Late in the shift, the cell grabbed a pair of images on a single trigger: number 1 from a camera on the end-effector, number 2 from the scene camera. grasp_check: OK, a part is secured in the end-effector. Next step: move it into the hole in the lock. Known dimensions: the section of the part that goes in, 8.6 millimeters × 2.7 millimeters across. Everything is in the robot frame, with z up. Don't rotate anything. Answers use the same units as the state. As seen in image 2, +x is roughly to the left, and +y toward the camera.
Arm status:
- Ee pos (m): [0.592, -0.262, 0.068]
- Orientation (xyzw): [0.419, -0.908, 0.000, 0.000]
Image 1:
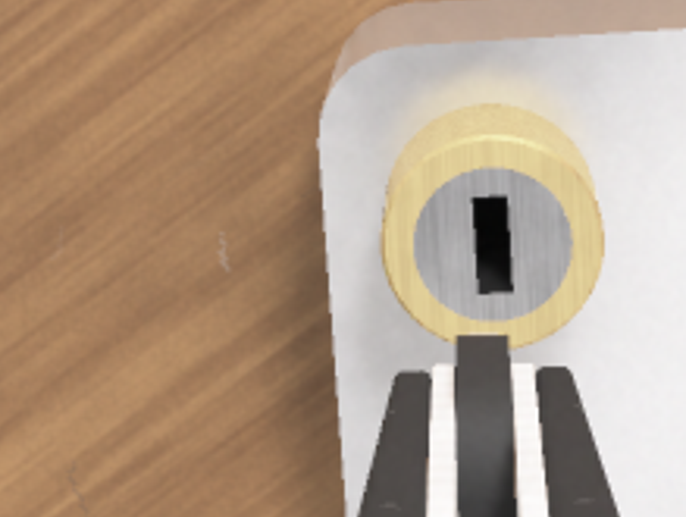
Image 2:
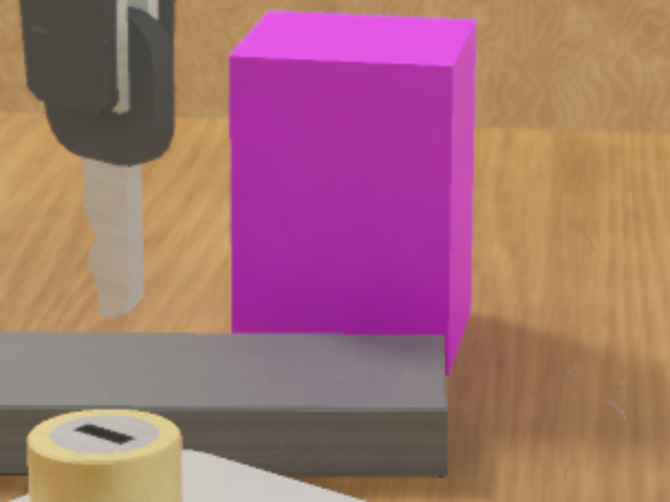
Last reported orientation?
[0.419, -0.908, 0.000, 0.000]
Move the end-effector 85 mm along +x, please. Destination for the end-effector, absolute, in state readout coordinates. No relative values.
[0.677, -0.262, 0.068]
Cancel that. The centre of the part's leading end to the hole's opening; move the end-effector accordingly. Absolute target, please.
[0.594, -0.265, 0.050]
